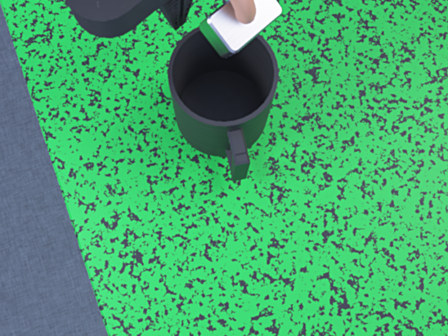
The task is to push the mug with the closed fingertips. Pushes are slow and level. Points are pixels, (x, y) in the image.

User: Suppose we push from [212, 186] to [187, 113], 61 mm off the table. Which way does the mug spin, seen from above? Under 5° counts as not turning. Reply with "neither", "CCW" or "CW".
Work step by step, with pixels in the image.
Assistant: In the image, it goes mostly up.
The center of mass is at [223, 103]. Projected to the push's height, it's at [224, 95].
The push's line passes left of the center of mass.
Pushing up, left of the center of mass, turns it clockwise.
Answer: CW
